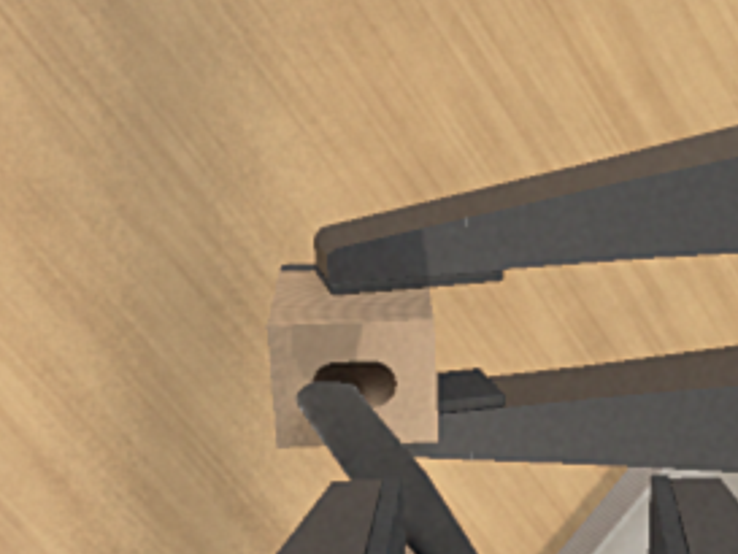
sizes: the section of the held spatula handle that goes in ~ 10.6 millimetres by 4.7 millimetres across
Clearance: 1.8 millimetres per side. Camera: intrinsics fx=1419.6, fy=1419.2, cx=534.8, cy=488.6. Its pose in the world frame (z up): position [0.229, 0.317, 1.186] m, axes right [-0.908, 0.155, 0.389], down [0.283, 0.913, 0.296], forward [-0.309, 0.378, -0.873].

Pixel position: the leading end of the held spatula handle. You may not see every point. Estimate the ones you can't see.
[321, 390]
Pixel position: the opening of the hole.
[354, 385]
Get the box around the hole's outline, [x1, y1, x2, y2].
[311, 360, 396, 408]
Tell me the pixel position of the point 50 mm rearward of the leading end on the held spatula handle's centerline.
[408, 502]
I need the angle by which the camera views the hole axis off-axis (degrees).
19 degrees
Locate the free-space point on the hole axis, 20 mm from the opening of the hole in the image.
[353, 426]
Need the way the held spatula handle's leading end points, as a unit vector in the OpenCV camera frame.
[-0.37, -0.37, 0.86]
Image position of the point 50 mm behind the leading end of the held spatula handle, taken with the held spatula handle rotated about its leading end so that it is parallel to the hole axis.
[310, 510]
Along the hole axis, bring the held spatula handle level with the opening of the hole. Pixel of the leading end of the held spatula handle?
[322, 386]
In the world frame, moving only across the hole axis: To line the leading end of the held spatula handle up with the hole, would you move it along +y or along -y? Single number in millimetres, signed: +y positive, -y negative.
1
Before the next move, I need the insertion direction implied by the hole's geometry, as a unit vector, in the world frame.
[-0.29, -0.02, -0.96]
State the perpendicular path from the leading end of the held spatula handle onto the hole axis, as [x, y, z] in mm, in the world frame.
[-5.1, 0.8, 1.6]
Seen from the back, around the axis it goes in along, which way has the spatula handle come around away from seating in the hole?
Clockwise
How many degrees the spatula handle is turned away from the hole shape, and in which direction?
6° clockwise
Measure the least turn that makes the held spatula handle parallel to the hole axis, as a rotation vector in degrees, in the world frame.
[2, 15, -1]
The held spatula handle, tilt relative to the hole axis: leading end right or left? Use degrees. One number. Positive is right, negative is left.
-15
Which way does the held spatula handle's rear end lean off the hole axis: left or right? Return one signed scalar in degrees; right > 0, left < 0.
15
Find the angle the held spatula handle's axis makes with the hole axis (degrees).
15 degrees
